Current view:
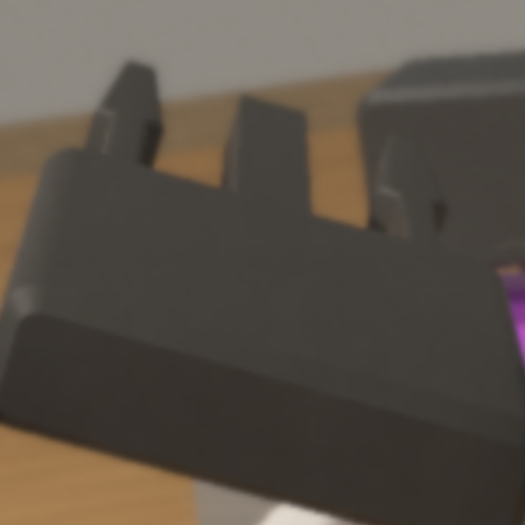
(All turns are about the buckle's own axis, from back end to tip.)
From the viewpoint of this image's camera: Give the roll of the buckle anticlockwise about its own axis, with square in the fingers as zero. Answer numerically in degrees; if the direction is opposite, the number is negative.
-16
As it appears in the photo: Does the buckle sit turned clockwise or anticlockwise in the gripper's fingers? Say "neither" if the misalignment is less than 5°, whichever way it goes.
clockwise
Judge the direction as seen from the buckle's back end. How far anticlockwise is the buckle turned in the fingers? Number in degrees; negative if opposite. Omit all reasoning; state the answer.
-16
